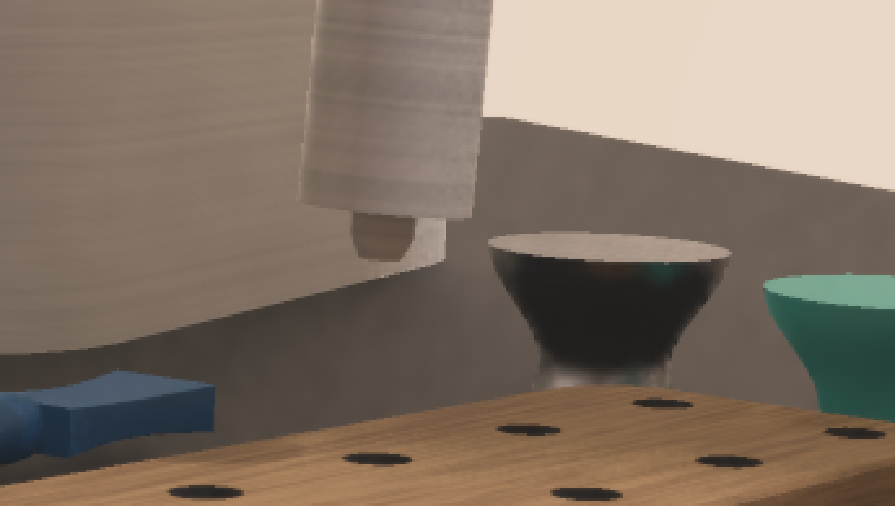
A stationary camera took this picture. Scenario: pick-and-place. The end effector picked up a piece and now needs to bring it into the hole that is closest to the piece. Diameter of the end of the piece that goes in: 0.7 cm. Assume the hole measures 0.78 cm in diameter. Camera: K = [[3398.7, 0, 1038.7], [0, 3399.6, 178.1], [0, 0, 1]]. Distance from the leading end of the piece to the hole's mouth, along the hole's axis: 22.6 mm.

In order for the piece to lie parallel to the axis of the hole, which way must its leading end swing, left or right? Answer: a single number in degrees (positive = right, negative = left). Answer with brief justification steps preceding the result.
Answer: Leading end at (379, 259)
20 mm back along its center line: (397, 78)
If it were straight, that would be at (387, 78)
The difference has a component of 10.1 px right
At about 9.29 px/mm, that's 10.1 / 9.29 = 1.1 mm
Its top leans asin(1.1 / 20) = 3° that way, so its leading end points left
=> 3

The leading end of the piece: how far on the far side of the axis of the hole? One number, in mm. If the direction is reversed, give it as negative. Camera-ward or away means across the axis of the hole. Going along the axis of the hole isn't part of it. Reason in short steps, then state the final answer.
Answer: Leading end at (379, 259), hole at (378, 459)
Gap along the axis ≈ 22.6 mm
Pushed straight in, it lands at (370, 462)
Its miss has a component of 3.8 px toward the camera
Scale that way ≈ 1.62 px/mm
Offset = 3.8 / 1.62 = 2.3 mm
=> -2.3

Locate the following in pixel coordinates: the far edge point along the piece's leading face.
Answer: (379, 257)

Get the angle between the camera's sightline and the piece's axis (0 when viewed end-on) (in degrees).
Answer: 85°

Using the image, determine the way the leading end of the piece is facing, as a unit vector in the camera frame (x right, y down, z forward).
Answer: [-0.11, 0.99, 0.05]
